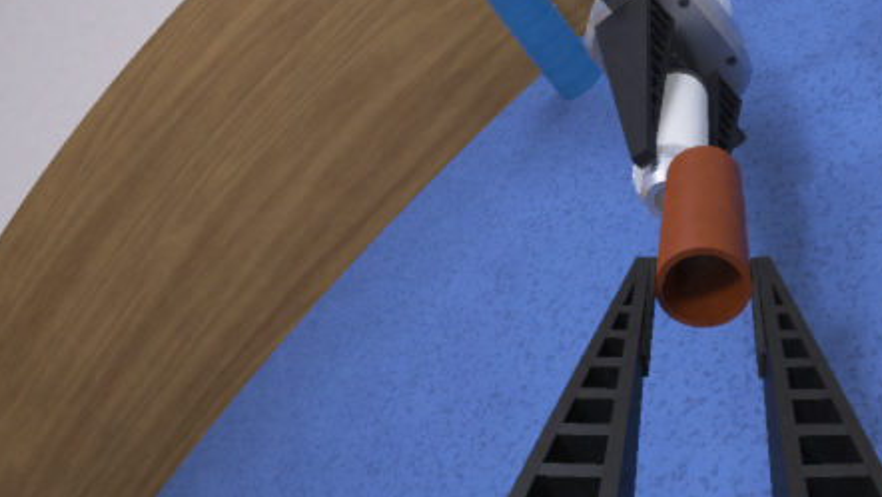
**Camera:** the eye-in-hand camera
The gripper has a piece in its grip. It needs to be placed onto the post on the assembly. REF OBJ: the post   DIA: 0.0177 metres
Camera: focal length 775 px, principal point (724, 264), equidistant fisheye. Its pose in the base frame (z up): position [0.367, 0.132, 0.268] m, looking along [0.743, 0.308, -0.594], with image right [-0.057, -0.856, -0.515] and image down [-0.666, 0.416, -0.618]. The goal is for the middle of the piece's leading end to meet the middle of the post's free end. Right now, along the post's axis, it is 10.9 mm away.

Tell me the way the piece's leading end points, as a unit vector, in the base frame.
[0.99, 0.05, -0.16]
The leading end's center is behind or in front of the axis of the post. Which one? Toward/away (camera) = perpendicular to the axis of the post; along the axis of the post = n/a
In front
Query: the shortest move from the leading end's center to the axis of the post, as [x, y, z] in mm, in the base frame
[-1.6, 15.5, -4.6]
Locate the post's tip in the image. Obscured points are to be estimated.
(668, 200)
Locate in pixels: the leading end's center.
(703, 179)
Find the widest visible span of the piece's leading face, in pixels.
76
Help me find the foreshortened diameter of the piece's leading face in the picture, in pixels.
68
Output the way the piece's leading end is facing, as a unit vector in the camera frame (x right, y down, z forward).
[-0.02, -0.54, 0.84]
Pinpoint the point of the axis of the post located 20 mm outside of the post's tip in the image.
(665, 234)
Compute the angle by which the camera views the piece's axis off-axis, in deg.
26
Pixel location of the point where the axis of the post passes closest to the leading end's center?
(666, 218)
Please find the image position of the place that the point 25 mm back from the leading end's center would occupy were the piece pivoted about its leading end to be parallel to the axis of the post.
(703, 223)
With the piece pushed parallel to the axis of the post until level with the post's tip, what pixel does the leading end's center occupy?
(703, 163)
